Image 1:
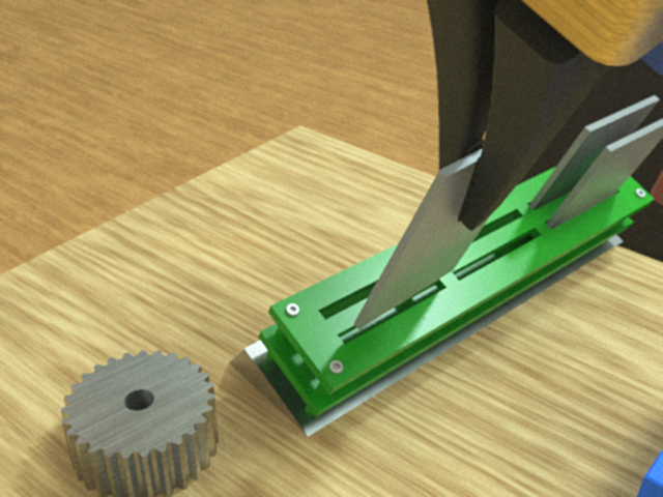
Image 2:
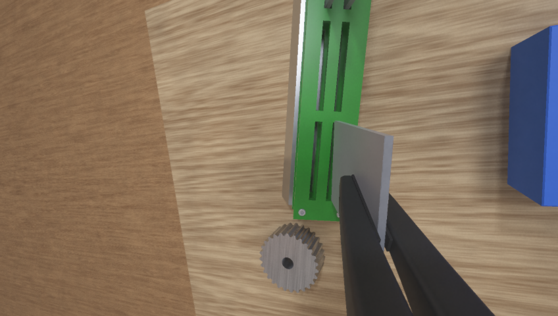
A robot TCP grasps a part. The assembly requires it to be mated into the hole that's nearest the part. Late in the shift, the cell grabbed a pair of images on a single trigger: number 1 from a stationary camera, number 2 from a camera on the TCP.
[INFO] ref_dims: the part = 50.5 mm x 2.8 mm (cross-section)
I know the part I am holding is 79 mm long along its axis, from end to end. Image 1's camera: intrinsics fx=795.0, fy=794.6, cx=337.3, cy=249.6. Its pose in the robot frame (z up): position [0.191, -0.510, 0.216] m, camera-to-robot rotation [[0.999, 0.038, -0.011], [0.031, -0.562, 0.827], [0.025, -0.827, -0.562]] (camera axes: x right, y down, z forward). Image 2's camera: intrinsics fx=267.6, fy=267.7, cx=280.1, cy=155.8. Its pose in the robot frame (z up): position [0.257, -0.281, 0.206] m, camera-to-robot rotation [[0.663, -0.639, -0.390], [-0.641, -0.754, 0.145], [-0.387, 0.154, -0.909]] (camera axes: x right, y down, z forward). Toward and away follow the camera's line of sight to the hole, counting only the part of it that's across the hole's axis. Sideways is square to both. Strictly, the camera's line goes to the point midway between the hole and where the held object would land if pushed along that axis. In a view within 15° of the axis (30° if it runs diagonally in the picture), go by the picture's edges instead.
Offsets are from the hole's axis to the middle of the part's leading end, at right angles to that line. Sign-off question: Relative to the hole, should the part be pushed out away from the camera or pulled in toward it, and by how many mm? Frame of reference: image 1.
In toward the camera, 2 mm
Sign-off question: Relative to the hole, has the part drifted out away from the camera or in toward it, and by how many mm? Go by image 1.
Out away from the camera, 2 mm
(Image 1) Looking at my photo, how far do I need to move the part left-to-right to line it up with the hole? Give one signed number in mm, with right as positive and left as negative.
-1 mm
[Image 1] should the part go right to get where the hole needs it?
no
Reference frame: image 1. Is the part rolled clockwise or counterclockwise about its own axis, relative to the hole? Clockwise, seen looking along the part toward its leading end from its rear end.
Counterclockwise
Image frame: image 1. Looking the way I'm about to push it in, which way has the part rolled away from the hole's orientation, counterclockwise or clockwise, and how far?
Counterclockwise, 3.0°.
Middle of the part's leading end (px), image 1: (405, 295)
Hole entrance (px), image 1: (394, 310)
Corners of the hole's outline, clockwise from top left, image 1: (336, 334), (439, 278), (447, 287), (344, 344)
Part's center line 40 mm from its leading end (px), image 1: (448, 227)
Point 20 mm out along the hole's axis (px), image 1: (413, 279)
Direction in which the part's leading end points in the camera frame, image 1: [-0.28, 0.59, 0.76]
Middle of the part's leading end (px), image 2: (335, 161)
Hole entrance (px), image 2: (332, 162)
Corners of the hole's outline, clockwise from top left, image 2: (332, 122), (340, 122), (332, 201), (325, 201)
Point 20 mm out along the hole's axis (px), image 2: (339, 170)
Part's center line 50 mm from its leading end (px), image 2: (358, 185)
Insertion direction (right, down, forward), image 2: [0.00, -0.19, 0.98]
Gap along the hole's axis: 0.007 m
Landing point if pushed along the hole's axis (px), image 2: (332, 159)
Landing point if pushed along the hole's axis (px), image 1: (398, 306)
